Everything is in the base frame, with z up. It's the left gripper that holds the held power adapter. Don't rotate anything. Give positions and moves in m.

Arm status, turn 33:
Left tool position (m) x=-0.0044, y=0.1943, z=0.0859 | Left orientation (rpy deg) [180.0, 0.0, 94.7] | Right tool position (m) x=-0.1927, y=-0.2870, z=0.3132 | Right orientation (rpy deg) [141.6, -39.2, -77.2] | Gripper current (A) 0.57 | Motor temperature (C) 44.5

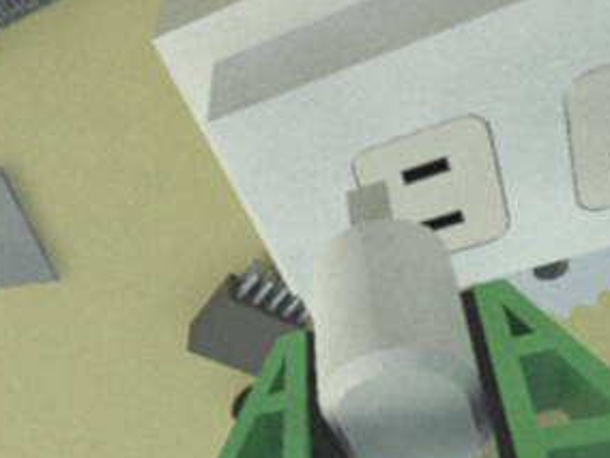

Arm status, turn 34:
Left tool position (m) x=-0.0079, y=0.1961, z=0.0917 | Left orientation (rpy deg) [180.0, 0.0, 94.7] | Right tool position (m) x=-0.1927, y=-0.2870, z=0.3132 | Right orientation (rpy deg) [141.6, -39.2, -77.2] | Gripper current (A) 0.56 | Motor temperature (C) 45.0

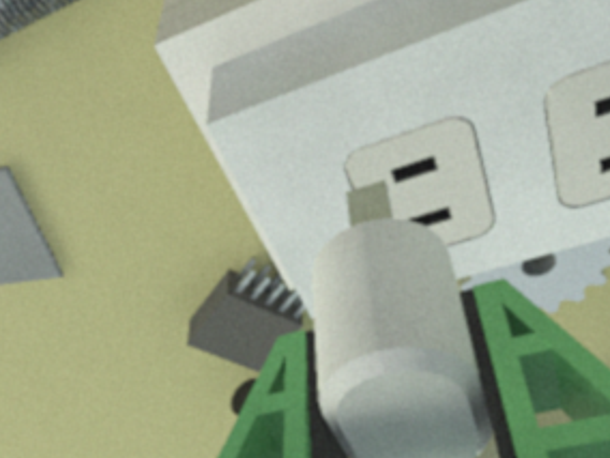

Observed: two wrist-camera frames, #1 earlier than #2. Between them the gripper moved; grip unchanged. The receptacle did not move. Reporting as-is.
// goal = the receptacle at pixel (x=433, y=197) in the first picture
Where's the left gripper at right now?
x=-0.0079, y=0.1961, z=0.0917
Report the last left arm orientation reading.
[180.0, 0.0, 94.7]
